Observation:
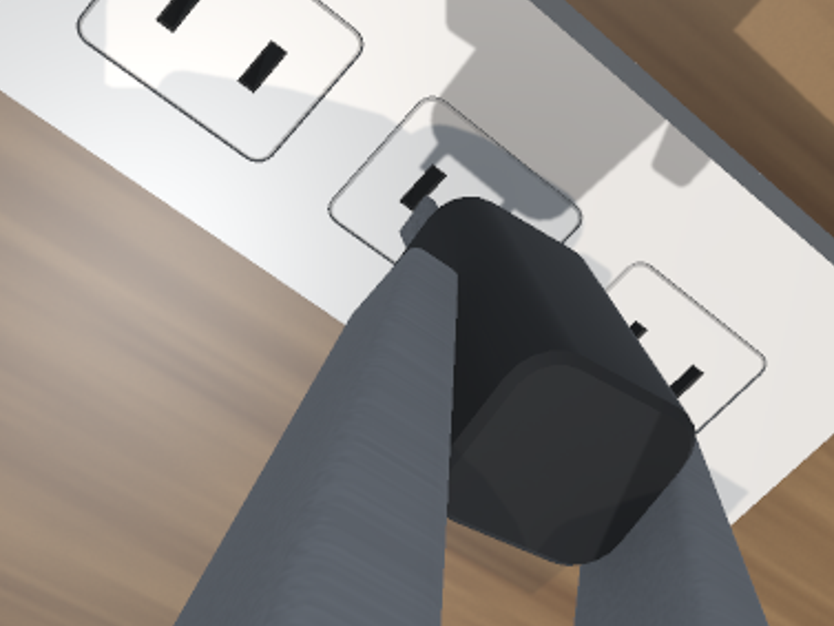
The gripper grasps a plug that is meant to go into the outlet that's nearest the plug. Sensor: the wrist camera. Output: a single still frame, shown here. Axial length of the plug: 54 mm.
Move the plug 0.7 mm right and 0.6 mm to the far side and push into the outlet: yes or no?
No. Tilt the plug's rear end 11.0° left, pivoting on its tip. Turn it 4.4° clockwise, as seen from its rear end. Then make that move, and slide it straight in.
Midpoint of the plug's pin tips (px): [453, 235]
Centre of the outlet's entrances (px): [457, 214]
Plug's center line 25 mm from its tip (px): [498, 326]
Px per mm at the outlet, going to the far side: 6.3
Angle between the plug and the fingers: 18.5°
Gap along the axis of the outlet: 8.1 mm
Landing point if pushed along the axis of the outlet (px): [451, 210]
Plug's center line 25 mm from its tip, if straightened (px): [458, 327]
